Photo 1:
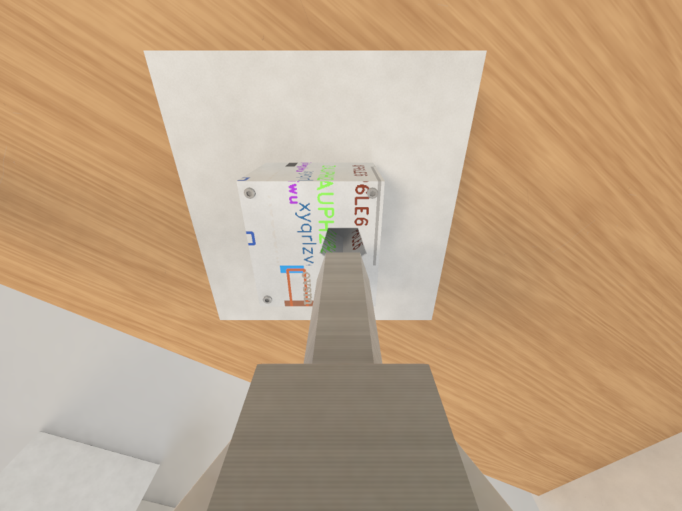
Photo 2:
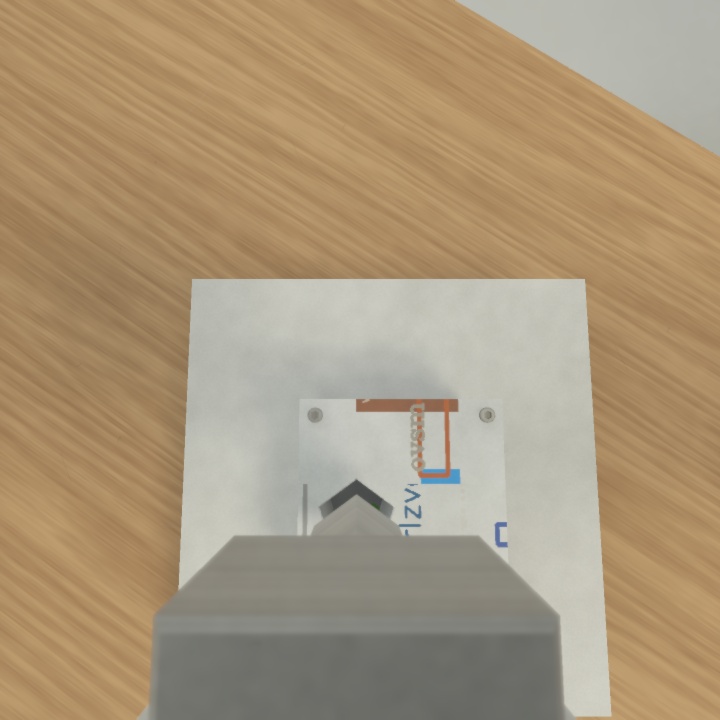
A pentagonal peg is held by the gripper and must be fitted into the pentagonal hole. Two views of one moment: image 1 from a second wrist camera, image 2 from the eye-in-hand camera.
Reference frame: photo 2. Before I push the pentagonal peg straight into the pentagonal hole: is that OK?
Yes. It's lined up and straight, so push it straight in.
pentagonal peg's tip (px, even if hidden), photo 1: (343, 271)
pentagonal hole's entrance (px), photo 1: (343, 246)
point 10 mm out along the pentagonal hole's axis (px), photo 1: (343, 255)
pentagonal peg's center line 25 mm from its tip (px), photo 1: (343, 308)
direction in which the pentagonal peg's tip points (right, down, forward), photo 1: [0.00, -0.46, 0.89]
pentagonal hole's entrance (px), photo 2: (356, 519)
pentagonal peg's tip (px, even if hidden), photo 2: (356, 539)
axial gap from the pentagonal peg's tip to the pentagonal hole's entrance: 24.4 mm
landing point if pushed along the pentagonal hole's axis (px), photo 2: (356, 519)
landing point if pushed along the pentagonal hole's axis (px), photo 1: (343, 246)
